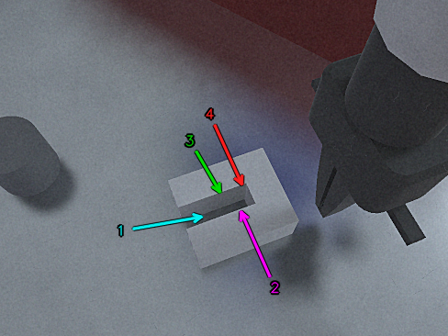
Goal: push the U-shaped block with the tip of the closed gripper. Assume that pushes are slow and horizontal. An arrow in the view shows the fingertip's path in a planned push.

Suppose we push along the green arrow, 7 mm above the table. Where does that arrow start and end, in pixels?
From (196, 151) to (219, 191)

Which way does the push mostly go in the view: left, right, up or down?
down

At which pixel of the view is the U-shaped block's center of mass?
(235, 206)

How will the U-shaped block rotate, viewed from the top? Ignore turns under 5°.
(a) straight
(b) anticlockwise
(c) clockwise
a
